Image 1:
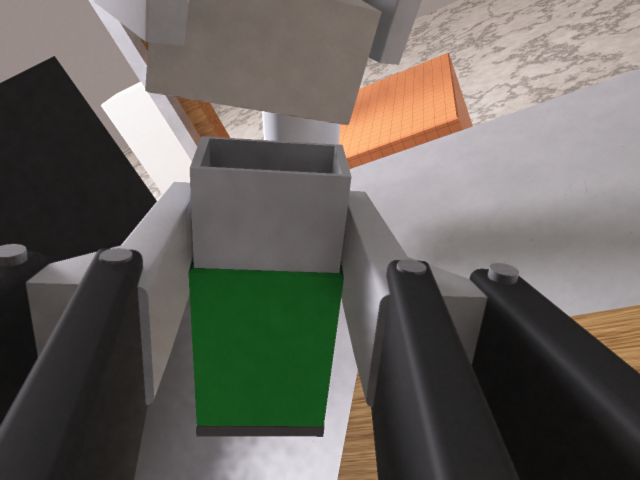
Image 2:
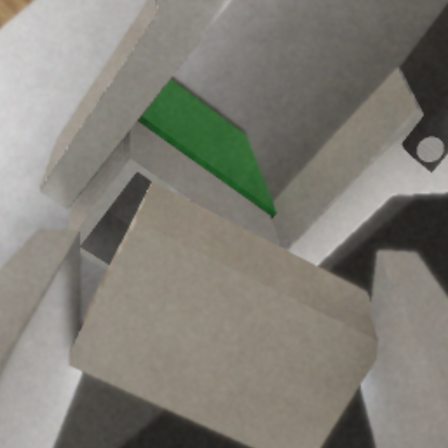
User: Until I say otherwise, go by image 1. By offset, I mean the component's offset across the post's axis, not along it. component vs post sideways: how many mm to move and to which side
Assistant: 6 mm, right
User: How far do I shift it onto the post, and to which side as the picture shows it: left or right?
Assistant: 6 mm to the right
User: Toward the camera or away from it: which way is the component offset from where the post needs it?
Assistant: Toward
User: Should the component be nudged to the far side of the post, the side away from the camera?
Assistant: Yes
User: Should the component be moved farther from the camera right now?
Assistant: Yes
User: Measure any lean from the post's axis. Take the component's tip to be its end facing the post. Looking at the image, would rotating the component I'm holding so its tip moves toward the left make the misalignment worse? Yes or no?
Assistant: Yes
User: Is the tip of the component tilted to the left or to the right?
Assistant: The tip is tilted to the left.
